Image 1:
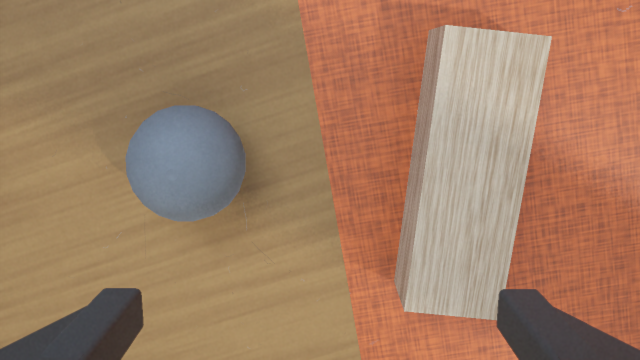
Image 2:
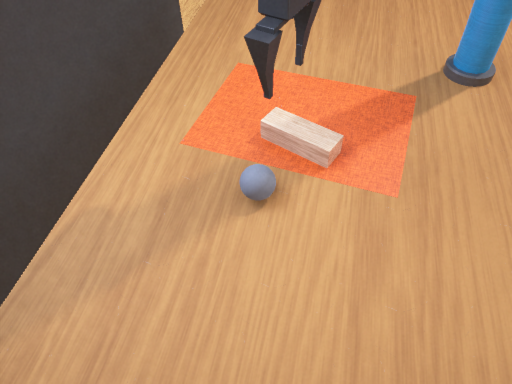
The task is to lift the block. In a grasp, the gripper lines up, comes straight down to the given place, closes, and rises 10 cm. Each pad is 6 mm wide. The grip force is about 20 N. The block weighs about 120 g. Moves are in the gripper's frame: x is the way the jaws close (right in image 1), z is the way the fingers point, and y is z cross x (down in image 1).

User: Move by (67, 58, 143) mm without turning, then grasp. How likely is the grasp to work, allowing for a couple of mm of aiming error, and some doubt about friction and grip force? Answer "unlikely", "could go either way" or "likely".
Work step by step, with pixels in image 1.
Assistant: Open fingertips: (382, 292) and (533, 292)
Their height above the table: 19 mm
Way in: clear.
The fingers overlap it by 16 mm from their tips.
Width at the pads: 43 mm
Once gripped, the pads press on it head-on.
Weight: about 120 g
Center of mass: (463, 173), 60 mm horizontally from the middle of where it's gripped
The pads can hold that.
Answer: likely

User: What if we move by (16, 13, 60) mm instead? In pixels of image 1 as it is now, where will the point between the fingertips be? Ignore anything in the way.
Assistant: (369, 265)

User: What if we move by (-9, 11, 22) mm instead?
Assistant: (285, 310)
